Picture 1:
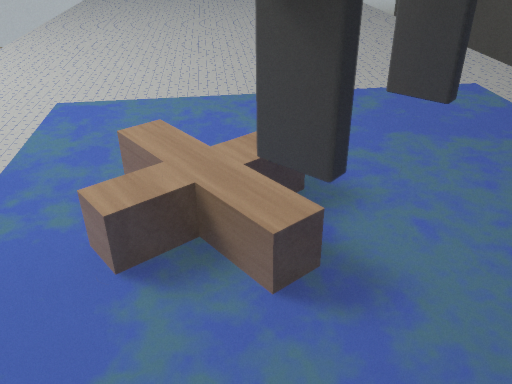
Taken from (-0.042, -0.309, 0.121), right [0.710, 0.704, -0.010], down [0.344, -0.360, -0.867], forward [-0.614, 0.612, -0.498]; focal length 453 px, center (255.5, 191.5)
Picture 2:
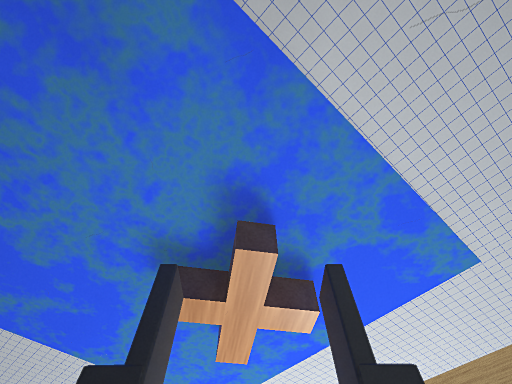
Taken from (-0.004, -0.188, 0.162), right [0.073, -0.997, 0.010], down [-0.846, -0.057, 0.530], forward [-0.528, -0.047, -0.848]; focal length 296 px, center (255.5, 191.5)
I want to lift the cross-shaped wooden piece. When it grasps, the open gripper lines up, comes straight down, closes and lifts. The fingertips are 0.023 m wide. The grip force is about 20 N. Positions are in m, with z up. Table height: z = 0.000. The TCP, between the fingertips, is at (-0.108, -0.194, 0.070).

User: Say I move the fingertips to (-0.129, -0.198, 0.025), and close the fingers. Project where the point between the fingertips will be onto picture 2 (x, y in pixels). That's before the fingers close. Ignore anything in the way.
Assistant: (255, 248)

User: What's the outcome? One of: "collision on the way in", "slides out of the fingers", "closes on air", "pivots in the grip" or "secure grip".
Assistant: secure grip

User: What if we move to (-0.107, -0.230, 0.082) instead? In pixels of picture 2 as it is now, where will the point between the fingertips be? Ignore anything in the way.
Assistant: (335, 305)

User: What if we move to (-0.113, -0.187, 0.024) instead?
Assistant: (238, 225)
